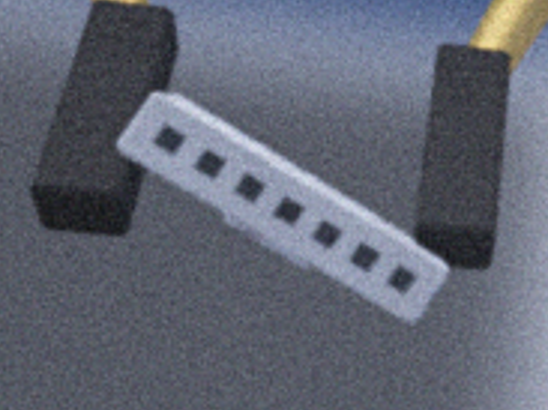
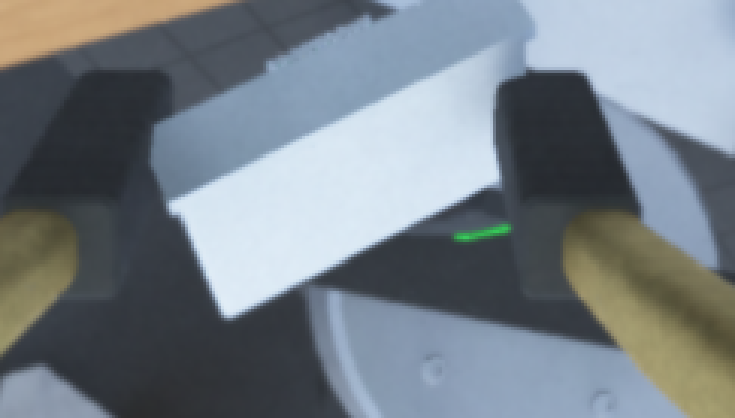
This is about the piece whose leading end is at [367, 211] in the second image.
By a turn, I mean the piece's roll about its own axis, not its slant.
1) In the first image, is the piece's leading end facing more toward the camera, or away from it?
Toward
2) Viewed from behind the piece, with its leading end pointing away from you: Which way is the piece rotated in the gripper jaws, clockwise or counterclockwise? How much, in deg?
27° counterclockwise
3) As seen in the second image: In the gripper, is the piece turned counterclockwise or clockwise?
Counterclockwise
